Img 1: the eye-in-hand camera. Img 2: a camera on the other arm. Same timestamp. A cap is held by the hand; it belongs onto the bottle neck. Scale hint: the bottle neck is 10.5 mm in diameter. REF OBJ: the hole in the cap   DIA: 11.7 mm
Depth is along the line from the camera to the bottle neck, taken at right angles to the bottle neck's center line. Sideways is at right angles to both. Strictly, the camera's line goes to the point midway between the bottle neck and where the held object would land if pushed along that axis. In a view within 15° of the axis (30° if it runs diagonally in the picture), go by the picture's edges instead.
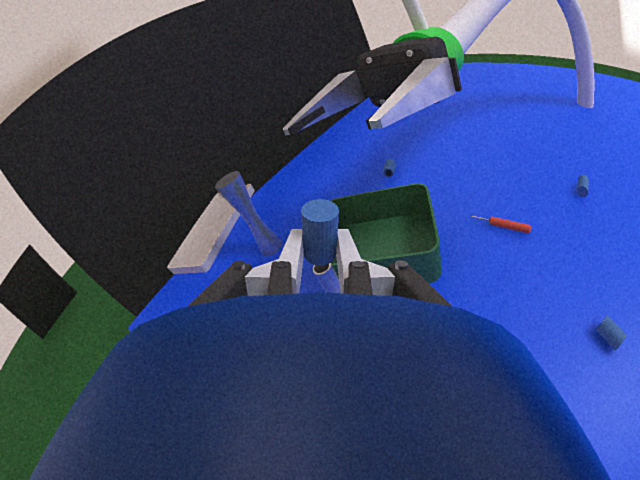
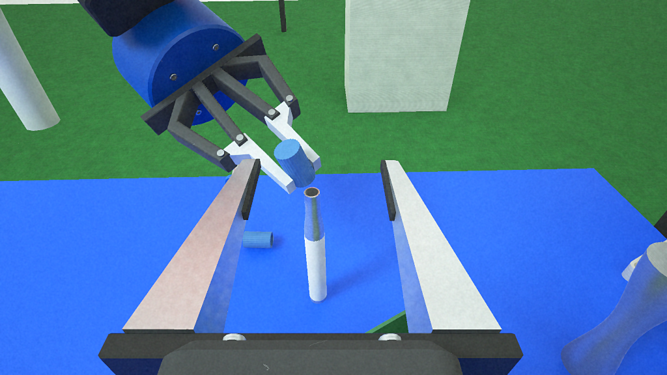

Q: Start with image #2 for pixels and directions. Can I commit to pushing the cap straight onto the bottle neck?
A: No. Tilt the cap's top 18° right and 11° farther from the camera, pivoting on its lower end. Move the cap 5 mm right. Then guide it straight on.
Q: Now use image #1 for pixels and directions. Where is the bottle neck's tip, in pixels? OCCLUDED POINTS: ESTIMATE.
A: (321, 266)
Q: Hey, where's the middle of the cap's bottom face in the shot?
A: (320, 253)
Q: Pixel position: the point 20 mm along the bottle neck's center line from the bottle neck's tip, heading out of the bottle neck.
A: (307, 240)
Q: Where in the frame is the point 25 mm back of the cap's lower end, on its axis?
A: (320, 213)
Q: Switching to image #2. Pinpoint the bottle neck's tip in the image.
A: (311, 192)
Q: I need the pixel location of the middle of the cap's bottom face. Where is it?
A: (303, 177)
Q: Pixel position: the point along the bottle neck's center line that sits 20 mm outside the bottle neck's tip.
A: (310, 167)
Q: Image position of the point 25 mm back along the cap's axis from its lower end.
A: (287, 151)
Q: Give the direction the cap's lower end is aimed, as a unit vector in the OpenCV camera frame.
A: [0.30, 0.59, 0.75]
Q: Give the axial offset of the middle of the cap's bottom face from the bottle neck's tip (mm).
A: 12 mm
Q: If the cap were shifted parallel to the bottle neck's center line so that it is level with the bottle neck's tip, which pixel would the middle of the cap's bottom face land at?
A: (304, 192)
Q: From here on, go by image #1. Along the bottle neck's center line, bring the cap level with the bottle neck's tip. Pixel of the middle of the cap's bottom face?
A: (328, 268)
